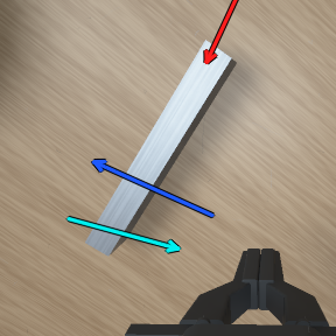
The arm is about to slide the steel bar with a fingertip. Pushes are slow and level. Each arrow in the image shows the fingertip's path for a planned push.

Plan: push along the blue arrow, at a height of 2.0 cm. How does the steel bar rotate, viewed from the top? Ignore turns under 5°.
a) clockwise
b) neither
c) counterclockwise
a
